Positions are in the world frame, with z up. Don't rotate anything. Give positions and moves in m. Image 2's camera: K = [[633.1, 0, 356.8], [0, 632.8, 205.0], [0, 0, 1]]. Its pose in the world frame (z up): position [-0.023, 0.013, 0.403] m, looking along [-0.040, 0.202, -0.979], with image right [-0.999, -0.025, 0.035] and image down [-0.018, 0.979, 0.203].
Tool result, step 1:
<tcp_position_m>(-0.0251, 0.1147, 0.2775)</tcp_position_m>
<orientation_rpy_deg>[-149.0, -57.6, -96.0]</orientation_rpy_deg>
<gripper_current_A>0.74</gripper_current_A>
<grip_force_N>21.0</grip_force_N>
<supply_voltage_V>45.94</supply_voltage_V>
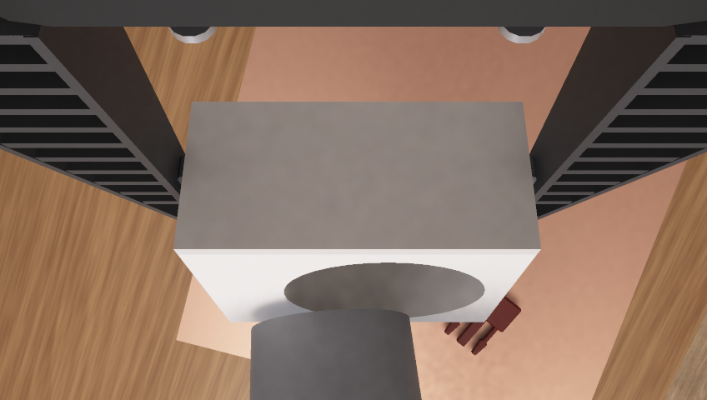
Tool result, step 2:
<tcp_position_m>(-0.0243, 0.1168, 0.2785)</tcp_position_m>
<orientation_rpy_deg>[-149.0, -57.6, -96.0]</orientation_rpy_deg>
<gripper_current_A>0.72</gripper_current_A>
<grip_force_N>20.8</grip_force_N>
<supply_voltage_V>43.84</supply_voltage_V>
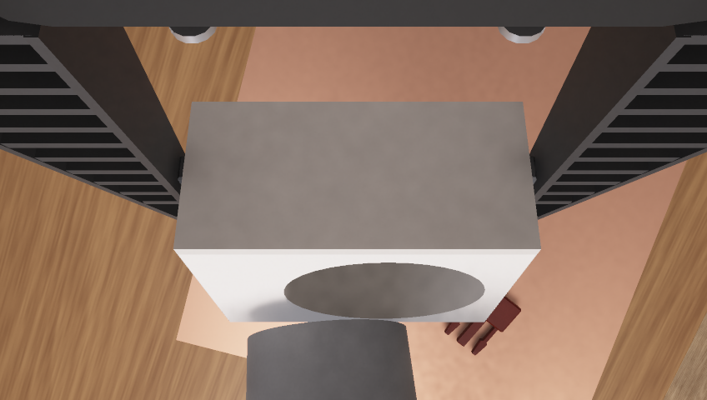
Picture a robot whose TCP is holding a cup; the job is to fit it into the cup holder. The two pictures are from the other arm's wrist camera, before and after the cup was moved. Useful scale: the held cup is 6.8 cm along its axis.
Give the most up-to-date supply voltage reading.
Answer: 43.84 V
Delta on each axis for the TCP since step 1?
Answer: (0.0008, 0.0021, 0.0010)
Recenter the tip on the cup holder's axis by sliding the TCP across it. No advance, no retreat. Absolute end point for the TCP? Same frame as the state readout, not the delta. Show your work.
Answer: Now at (-0.0243, 0.1168, 0.2785)
Move by (-0.0126, -0.0122, 0.0171)
x: -0.0243 - 0.0126 = -0.0369
y: 0.1168 - 0.0122 = 0.1046
z: 0.2785 + 0.0171 = 0.2956
Final answer: (-0.0369, 0.1046, 0.2956)
